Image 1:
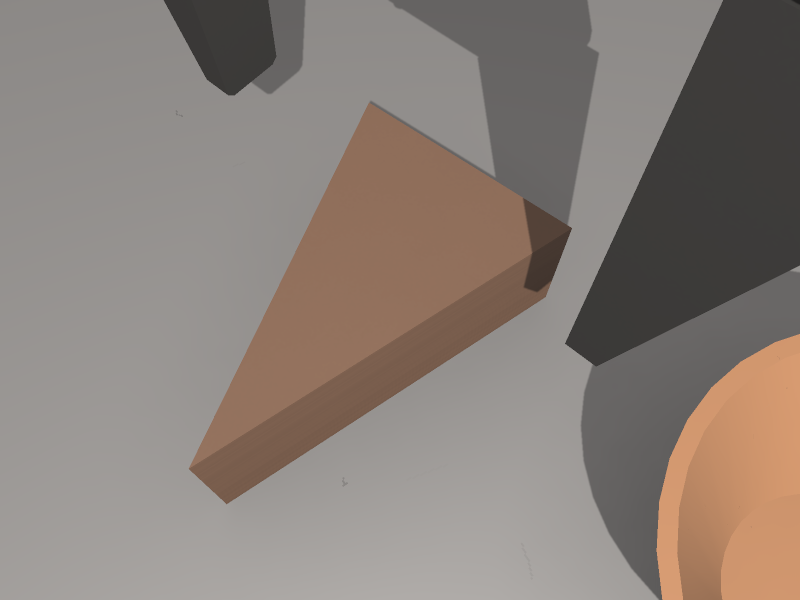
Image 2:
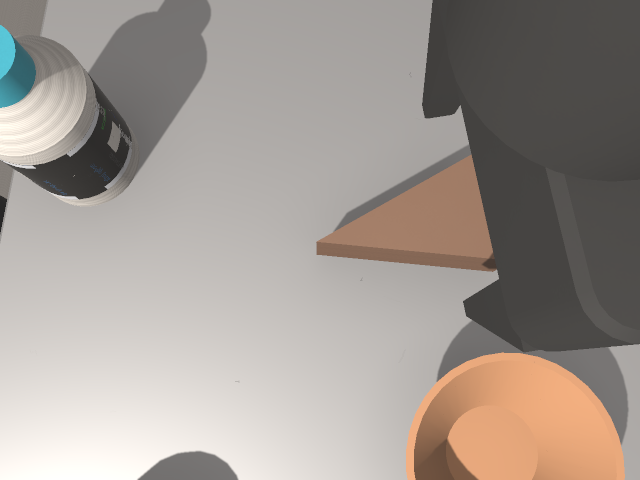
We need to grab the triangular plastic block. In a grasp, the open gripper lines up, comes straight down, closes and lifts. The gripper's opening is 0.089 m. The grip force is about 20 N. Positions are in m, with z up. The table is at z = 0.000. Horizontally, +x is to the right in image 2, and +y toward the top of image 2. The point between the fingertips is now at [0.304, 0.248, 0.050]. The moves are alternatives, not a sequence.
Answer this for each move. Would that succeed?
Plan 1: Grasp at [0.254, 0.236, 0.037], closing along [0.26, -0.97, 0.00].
No
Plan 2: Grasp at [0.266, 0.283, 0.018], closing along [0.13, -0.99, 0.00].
No
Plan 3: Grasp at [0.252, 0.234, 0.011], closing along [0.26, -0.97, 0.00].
Yes
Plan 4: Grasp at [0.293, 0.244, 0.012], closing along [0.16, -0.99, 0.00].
Yes
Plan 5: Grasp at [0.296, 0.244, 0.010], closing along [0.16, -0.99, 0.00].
Yes
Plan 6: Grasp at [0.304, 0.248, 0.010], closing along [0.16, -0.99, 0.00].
Yes
